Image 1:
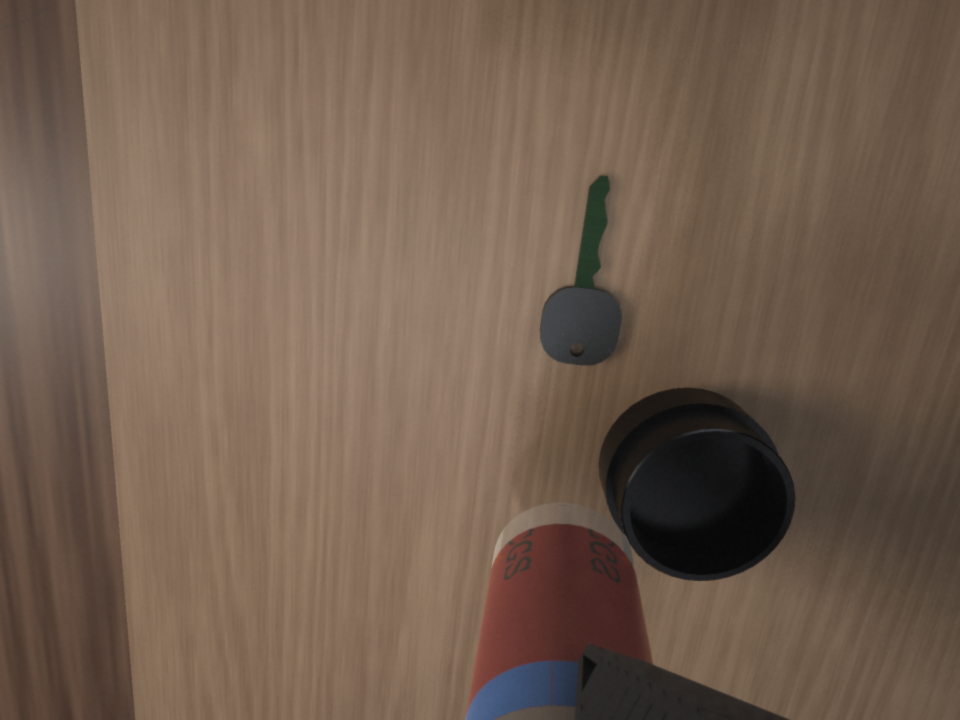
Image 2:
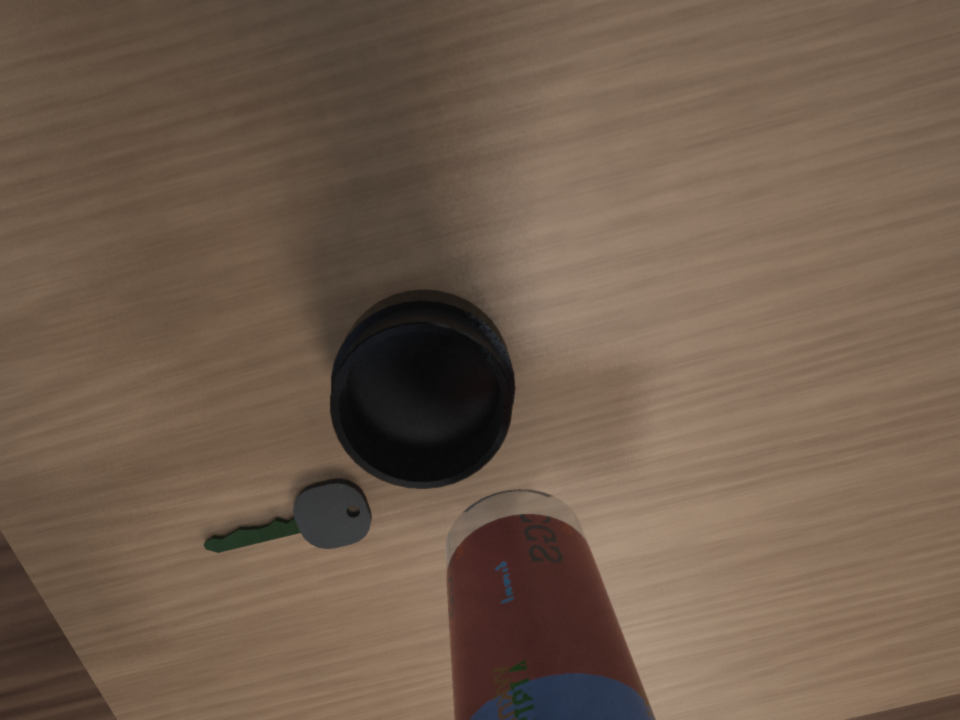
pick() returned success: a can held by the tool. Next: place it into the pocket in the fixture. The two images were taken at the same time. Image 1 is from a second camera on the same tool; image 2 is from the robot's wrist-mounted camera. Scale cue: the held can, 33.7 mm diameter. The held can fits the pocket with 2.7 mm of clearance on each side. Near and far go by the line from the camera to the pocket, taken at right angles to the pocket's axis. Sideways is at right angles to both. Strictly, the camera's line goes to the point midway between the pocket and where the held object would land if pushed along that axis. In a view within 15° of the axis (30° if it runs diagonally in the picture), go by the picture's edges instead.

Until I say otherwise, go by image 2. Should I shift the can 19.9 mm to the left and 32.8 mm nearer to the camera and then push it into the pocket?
Not yet. Tilt the can's back end 2° to the left and 5° nearer to the camera, pivoting on its leading end. Then make that move, and slide it straight in.
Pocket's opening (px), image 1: [707, 508]
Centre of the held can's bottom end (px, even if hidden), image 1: [562, 558]
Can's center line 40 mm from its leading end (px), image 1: [563, 690]
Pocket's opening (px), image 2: [421, 410]
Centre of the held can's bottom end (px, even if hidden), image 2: [513, 541]
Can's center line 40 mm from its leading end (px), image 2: [545, 688]
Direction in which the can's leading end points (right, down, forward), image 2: [-0.09, -0.40, 0.91]
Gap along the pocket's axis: 8.6 mm
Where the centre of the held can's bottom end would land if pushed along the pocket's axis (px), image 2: [510, 521]
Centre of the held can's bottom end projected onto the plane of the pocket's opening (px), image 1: [559, 539]

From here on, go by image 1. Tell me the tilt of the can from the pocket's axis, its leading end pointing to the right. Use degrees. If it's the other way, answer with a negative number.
5

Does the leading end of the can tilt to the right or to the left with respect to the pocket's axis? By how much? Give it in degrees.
Right, 5°
